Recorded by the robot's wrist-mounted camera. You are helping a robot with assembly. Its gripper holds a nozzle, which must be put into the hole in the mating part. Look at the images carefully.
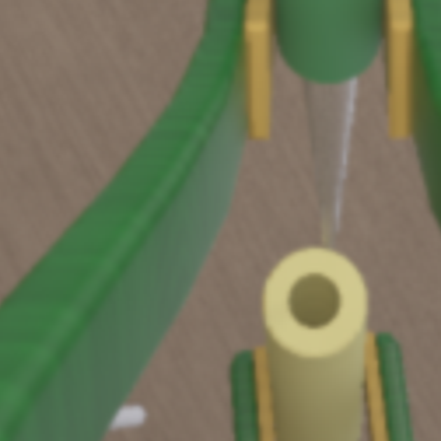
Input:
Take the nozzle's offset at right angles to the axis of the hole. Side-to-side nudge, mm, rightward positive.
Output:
-2.1 mm
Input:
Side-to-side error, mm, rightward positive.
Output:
2.1 mm
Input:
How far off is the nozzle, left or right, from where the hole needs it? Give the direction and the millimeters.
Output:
2.1 mm right
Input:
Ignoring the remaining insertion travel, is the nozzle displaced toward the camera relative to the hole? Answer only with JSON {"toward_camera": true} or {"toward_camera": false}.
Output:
{"toward_camera": false}
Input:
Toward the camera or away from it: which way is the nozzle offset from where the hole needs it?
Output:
Away
